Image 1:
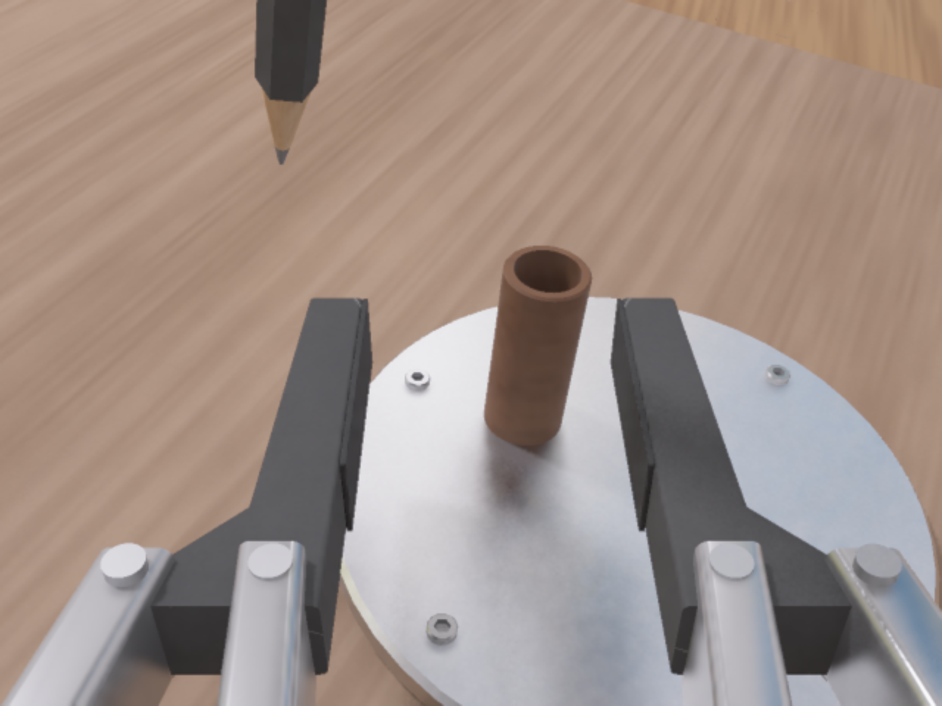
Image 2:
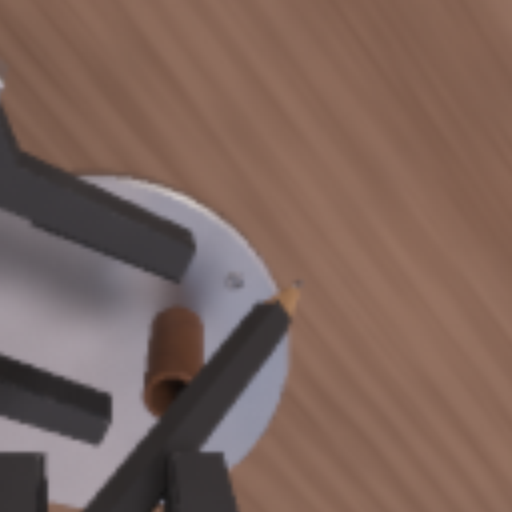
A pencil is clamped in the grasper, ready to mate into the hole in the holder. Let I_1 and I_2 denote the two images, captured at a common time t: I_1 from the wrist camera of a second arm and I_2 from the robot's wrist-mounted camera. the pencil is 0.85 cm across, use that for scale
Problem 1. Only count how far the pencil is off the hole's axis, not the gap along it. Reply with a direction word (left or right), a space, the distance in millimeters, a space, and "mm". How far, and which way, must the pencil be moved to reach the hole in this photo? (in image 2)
left 27.5 mm
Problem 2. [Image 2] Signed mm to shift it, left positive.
27.5 mm
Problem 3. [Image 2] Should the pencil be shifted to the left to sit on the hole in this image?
Yes
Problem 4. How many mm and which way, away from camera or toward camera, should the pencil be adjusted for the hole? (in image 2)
32.3 mm away from the camera.
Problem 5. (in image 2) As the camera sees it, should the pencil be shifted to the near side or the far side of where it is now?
the far side
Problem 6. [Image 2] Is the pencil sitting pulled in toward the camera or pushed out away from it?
Pulled in toward the camera, 32.3 mm.
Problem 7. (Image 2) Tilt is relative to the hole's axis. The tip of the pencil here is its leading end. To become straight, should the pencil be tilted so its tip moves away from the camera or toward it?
It should be tilted so its tip moves toward the camera.
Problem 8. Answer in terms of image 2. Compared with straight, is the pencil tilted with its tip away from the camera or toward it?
It's tilted with its tip away from the camera.
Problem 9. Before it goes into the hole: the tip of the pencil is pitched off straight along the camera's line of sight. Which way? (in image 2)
Away from the lens
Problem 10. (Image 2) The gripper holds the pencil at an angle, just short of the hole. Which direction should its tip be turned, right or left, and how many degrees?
Left, 21 degrees
